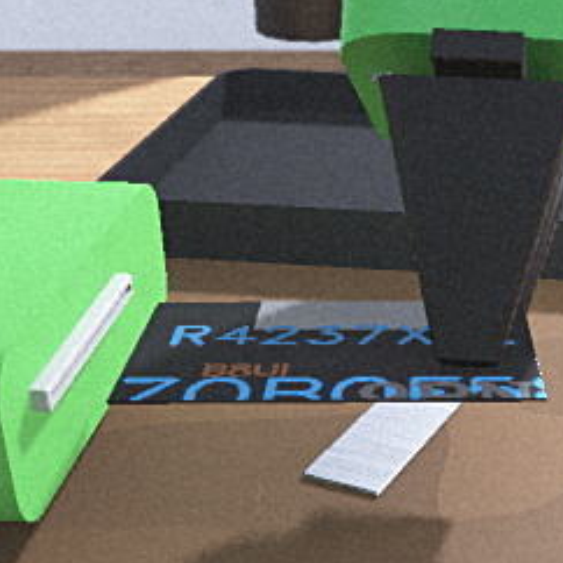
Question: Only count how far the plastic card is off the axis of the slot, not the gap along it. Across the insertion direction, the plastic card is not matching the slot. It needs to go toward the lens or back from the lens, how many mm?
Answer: Back from the lens, 2.9 mm.

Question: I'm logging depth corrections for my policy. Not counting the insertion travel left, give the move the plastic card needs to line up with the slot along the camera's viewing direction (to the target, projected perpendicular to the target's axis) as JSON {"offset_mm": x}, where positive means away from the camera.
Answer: {"offset_mm": 2.9}

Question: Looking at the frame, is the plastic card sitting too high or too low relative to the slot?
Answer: Too low

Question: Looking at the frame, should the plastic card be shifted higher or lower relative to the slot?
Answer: Higher

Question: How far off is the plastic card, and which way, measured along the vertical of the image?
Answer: 2.2 mm toward the bottom

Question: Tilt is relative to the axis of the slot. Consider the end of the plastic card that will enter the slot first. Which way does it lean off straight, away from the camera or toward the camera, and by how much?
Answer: Toward the camera, 4°

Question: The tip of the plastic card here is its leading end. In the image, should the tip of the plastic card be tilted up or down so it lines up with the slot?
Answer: up
